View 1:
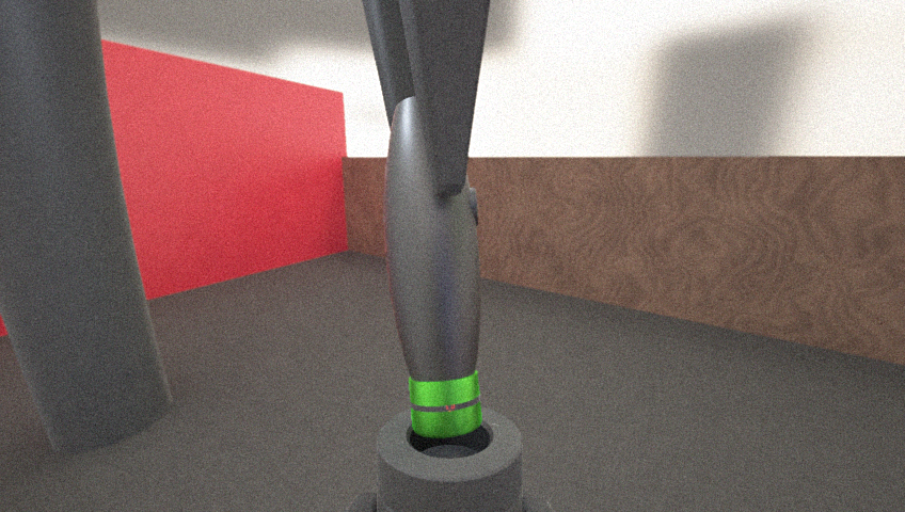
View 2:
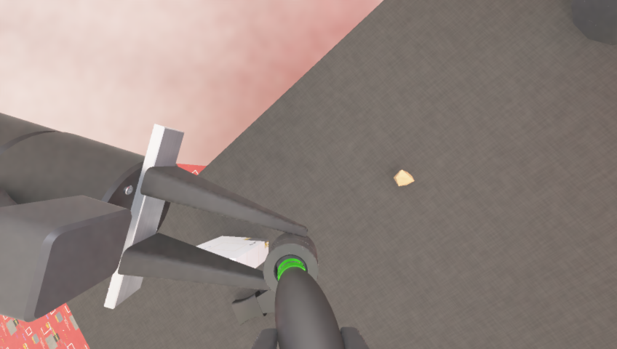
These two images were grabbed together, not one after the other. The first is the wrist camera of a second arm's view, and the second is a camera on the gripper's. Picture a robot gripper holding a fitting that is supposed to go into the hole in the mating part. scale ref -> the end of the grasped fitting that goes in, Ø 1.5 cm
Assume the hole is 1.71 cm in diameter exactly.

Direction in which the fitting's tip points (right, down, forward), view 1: [0.09, 0.99, -0.14]
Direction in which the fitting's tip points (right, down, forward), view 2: [-0.18, -0.02, 0.98]
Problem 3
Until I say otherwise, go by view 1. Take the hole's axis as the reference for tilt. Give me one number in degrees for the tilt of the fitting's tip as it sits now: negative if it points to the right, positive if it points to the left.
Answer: -5°
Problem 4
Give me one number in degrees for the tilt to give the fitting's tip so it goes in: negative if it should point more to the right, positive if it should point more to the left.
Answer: +5°
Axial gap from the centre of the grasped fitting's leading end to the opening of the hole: 1.4 mm
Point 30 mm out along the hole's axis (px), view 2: (285, 303)
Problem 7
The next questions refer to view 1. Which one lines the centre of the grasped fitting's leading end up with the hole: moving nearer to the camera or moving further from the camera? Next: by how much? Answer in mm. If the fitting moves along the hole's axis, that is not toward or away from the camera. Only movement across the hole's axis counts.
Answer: 0.2 mm nearer
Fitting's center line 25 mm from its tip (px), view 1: (437, 308)
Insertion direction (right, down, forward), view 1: [0.00, 1.00, 0.03]
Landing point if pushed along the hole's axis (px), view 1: (447, 431)
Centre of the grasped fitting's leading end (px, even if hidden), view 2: (291, 271)
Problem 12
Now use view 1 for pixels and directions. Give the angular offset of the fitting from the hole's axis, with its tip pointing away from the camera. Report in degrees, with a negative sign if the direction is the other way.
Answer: -10
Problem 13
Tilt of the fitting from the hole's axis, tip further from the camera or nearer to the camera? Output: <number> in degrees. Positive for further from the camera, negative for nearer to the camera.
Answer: -10
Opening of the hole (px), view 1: (449, 432)
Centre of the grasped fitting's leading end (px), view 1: (447, 425)
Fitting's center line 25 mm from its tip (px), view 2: (297, 295)
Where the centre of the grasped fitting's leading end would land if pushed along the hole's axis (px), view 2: (291, 270)
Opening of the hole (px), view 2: (290, 271)
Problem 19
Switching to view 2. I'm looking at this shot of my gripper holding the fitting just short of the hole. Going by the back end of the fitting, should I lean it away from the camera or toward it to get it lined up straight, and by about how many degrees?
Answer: Away from the camera, 4°
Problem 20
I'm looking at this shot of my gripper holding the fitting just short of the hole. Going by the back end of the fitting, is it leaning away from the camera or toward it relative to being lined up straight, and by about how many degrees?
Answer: Toward the camera, 4°
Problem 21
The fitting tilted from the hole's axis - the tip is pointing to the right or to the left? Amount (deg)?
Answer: 10° left
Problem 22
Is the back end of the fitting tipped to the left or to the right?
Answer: right
